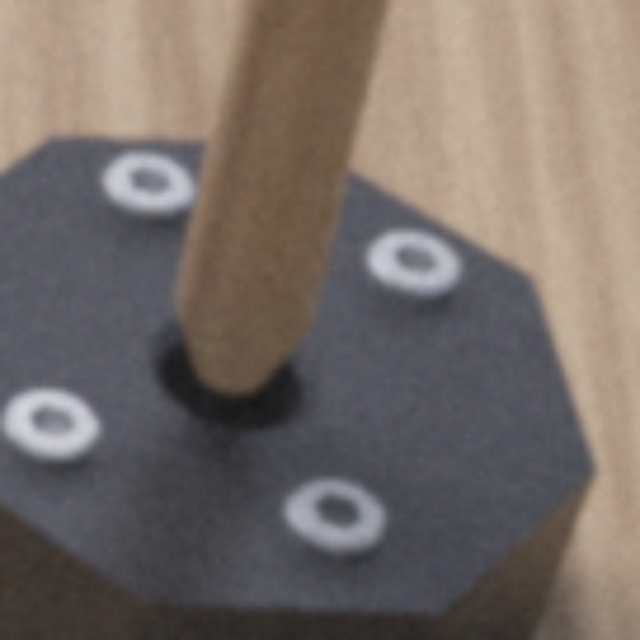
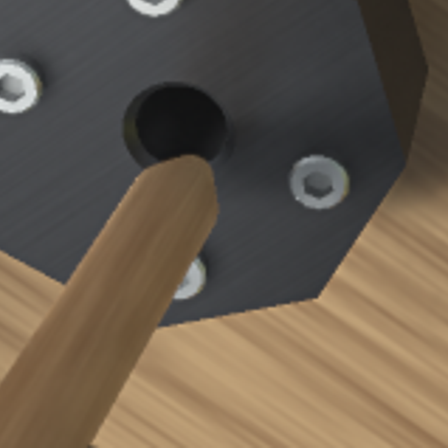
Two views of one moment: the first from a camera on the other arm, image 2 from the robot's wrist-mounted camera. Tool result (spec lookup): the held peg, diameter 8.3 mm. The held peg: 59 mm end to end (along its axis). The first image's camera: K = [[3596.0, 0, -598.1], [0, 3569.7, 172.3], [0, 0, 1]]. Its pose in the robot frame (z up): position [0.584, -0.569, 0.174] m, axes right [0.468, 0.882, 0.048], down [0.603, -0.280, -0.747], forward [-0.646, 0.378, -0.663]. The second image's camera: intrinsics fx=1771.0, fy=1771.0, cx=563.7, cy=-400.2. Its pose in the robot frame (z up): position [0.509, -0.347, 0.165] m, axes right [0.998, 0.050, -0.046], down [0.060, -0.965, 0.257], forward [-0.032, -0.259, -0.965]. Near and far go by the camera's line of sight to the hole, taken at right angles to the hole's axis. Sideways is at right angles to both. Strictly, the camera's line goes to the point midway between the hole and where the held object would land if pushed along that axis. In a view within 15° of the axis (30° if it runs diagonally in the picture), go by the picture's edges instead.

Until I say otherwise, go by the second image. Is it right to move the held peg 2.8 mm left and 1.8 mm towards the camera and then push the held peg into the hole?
No. Swing the held peg's back end 4.9 deg right, pivoting on its tip. Then make that move, and push it straight in.
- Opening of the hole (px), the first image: (235, 369)
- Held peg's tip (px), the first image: (229, 371)
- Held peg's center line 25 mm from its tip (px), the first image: (305, 40)
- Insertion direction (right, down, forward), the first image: [-0.05, 0.75, 0.66]
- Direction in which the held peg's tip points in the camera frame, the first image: [-0.04, 0.80, 0.60]
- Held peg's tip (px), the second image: (192, 174)
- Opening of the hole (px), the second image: (178, 132)
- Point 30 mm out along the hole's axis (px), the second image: (81, 341)
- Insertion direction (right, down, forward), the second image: [0.05, -0.26, 0.97]
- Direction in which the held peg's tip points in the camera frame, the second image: [0.12, -0.22, 0.97]
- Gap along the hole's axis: 2.6 mm
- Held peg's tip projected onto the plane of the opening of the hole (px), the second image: (198, 158)
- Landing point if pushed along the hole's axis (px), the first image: (220, 401)
